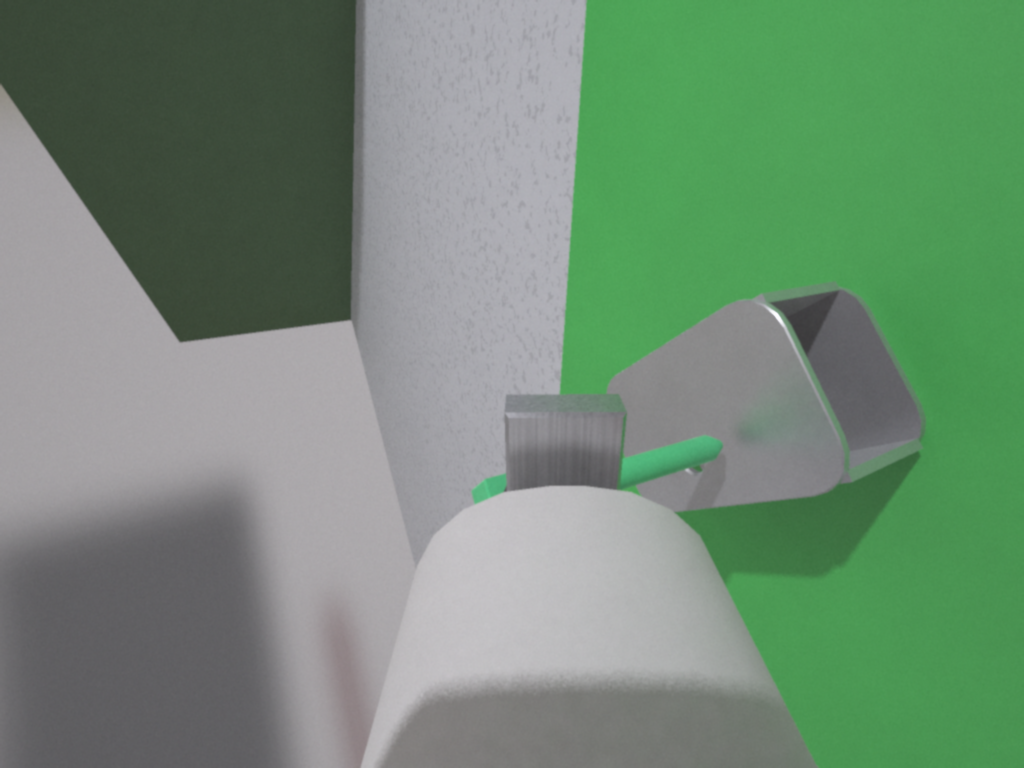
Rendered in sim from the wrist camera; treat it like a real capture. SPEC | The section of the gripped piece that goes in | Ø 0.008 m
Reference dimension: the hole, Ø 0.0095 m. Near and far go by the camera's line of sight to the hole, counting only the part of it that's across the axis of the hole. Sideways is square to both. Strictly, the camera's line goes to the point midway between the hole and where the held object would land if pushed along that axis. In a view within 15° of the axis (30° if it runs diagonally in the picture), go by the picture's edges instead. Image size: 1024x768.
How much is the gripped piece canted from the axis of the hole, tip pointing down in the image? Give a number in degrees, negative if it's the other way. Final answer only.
1.8
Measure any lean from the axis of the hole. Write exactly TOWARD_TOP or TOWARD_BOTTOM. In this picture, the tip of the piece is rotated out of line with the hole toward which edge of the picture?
TOWARD_BOTTOM
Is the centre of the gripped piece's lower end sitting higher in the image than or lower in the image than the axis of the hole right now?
higher
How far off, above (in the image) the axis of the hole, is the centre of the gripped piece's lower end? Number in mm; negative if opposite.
1.8
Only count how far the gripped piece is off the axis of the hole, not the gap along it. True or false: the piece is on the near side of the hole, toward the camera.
True
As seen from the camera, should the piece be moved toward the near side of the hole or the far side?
far
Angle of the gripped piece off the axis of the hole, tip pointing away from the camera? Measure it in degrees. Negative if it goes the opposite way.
-2.0
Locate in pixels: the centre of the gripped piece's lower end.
(719, 444)
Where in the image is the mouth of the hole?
(691, 460)
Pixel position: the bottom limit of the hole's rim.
(697, 473)
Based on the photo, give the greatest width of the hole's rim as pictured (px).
28 px
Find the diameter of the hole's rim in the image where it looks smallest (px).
19 px
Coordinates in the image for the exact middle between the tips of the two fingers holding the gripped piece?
(543, 494)
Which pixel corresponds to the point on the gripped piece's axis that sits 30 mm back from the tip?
(640, 468)
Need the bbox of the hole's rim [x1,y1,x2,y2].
[681, 447, 702, 473]
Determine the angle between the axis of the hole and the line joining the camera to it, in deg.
48.0 degrees
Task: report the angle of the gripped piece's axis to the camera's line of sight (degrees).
46.6 degrees
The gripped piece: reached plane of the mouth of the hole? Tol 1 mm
no
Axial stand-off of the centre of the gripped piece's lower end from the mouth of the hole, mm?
4.7 mm
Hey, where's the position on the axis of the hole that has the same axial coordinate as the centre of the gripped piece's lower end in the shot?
(681, 464)
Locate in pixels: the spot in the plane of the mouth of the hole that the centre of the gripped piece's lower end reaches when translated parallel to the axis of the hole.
(730, 440)
